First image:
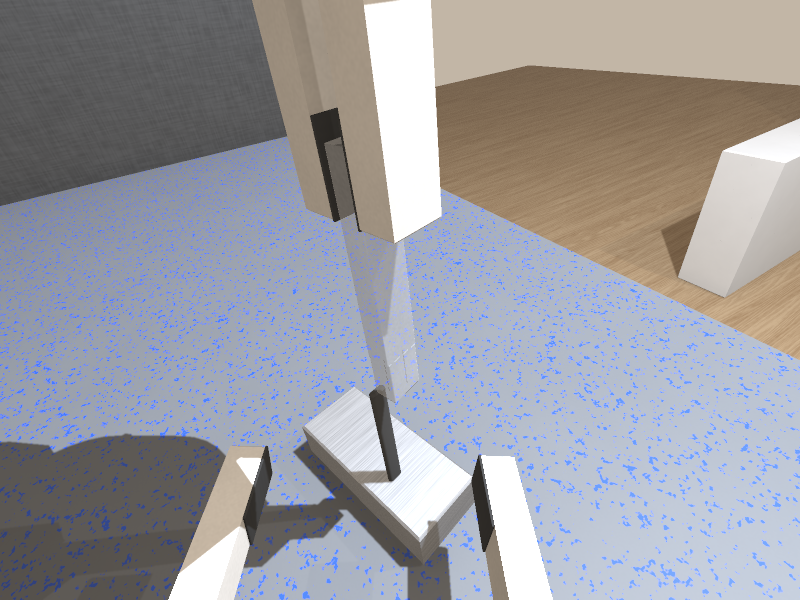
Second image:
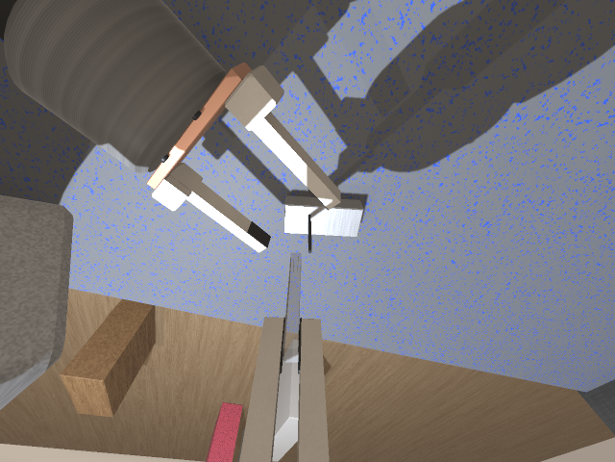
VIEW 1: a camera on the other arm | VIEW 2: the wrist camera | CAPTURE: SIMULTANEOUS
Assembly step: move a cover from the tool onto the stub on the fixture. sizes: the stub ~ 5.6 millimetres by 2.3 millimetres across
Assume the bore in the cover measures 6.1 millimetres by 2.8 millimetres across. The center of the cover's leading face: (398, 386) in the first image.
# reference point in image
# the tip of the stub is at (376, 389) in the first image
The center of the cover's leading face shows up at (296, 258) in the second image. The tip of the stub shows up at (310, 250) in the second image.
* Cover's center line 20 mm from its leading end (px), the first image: (389, 331)
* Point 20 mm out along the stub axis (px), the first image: (366, 339)
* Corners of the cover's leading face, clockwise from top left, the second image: (290, 252), (301, 252), (301, 263), (291, 263)
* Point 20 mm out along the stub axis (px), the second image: (310, 270)
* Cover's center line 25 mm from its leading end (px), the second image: (294, 285)
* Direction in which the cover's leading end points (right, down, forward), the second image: [0.00, -0.55, 0.83]
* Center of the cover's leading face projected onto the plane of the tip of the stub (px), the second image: (296, 251)
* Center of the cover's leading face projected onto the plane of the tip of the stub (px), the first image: (401, 404)

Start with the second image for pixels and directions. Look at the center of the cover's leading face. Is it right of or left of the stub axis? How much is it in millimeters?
9.5 mm left

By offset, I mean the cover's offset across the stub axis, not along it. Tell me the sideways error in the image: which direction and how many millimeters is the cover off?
Left, 9.5 mm

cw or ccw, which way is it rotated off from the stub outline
ccw

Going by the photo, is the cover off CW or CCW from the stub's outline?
It's off 3° CCW.

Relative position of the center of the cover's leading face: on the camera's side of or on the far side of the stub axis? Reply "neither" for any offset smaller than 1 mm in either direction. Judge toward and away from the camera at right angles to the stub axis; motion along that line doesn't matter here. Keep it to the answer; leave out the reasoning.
neither

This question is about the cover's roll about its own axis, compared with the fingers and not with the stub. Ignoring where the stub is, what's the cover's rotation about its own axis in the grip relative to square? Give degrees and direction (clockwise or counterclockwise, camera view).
3° counterclockwise
